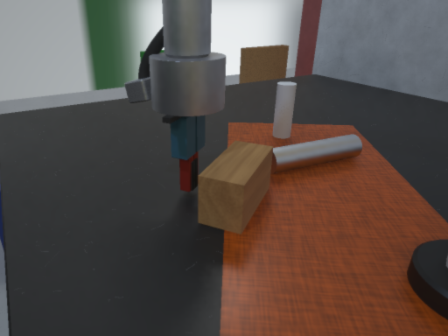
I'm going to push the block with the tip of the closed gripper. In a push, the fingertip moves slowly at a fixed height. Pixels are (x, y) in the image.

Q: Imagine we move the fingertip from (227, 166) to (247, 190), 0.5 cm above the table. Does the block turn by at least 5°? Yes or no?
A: Yes
